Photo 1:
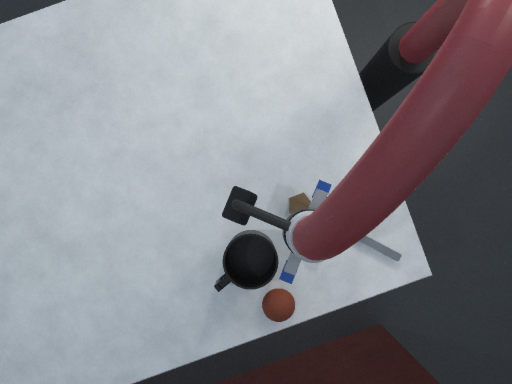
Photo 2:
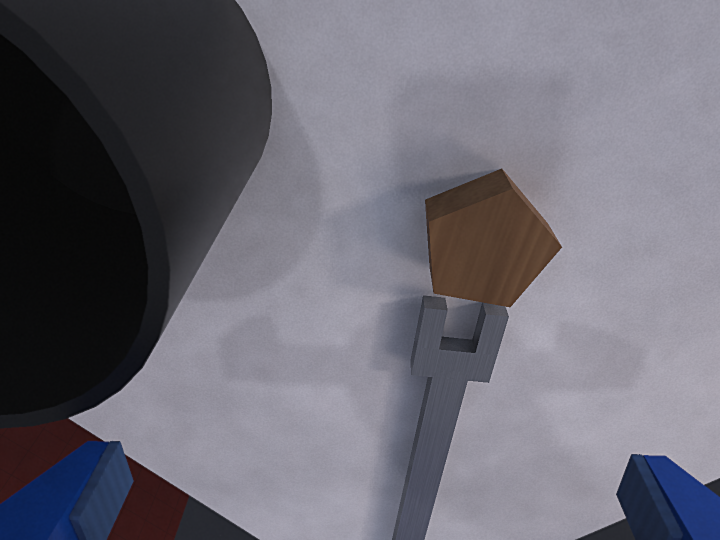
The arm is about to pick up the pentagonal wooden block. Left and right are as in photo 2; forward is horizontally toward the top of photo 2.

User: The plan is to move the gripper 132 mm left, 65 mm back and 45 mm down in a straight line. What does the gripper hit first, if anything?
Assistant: Nothing
